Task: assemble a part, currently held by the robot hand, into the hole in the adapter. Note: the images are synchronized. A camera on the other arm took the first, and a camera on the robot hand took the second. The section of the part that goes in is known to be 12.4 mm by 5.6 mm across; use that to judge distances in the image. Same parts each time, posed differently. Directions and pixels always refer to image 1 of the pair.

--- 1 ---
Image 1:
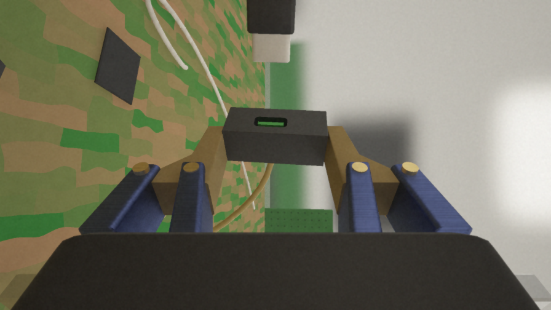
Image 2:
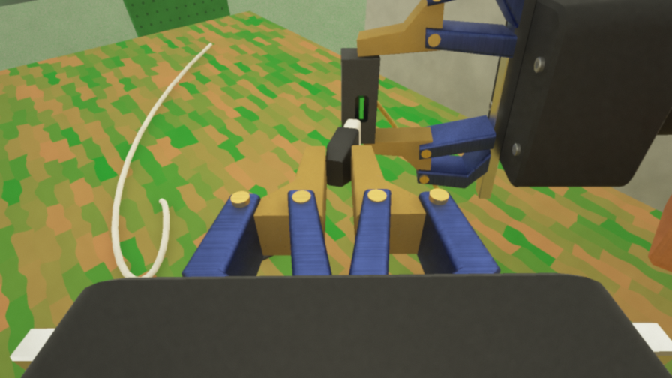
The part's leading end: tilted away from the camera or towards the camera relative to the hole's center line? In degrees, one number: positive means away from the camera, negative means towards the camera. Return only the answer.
-15
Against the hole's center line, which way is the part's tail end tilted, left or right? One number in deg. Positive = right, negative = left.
2
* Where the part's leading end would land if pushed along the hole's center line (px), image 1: [272, 114]
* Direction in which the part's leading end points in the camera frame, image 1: [-0.02, 0.87, 0.49]

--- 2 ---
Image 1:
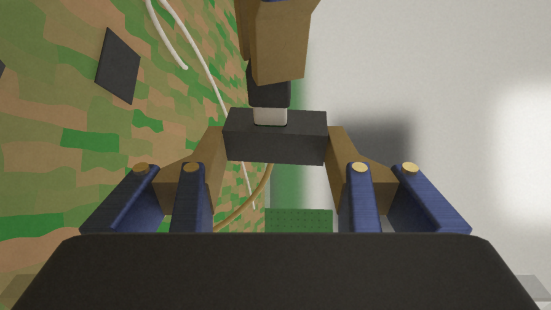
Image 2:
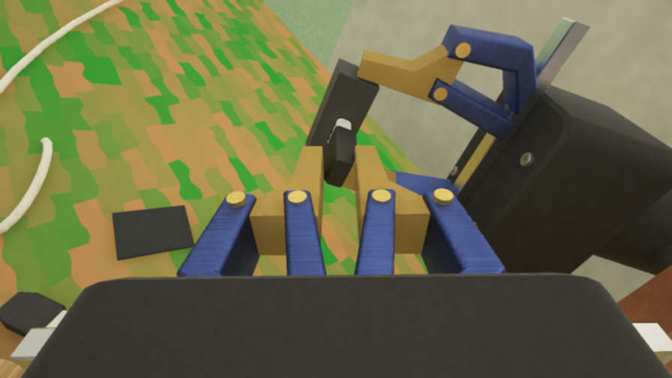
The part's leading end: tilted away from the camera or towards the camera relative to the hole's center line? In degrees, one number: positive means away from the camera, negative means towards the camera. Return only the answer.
-1
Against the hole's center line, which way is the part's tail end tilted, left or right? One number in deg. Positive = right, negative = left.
0
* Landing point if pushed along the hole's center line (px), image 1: [270, 121]
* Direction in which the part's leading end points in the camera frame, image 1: [0.01, 0.72, 0.70]

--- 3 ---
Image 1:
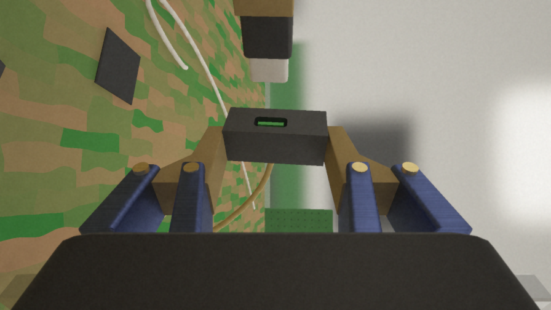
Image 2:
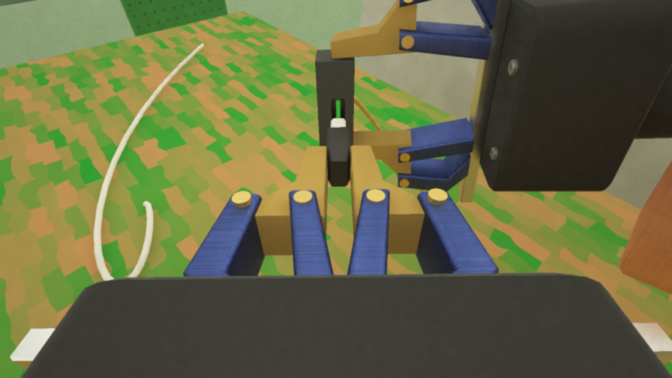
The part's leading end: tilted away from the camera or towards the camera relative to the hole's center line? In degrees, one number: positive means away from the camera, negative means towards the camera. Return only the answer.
0
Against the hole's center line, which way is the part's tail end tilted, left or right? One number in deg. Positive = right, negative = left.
0
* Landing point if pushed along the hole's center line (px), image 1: [270, 121]
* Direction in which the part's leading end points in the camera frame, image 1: [0.01, 0.71, 0.71]

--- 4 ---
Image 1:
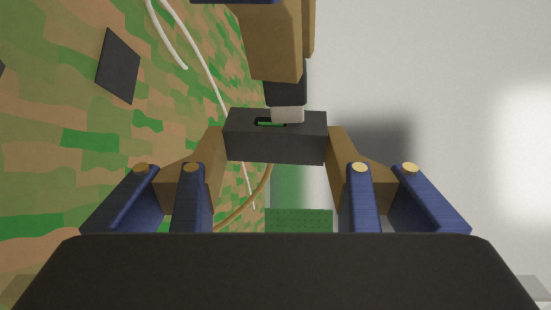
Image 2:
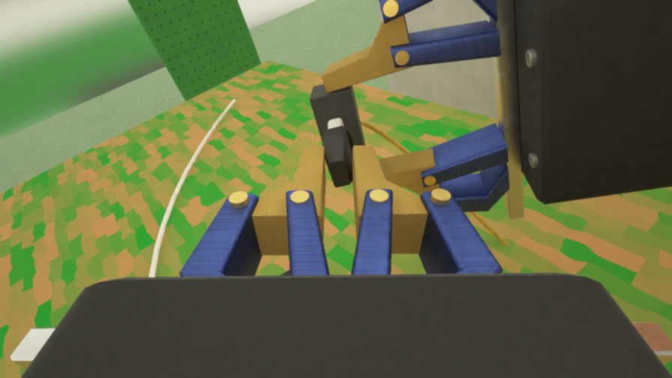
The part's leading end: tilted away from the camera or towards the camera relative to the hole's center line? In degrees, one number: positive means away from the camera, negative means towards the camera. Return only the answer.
1
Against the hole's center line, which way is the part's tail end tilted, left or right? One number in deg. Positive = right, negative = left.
-5
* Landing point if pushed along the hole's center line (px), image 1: [287, 120]
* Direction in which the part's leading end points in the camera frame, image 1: [0.09, 0.70, 0.71]

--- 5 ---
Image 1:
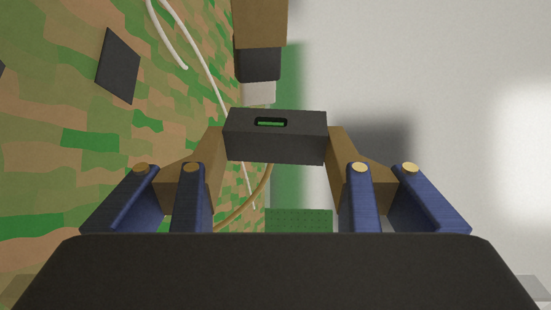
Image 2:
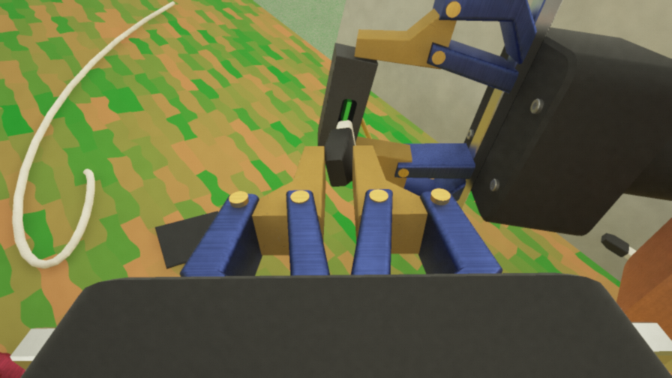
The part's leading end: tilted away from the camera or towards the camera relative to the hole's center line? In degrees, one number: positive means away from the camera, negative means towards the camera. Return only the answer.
-11
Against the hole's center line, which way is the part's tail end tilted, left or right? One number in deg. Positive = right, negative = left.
3
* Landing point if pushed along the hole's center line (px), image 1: [259, 122]
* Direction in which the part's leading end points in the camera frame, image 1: [-0.03, 0.83, 0.56]
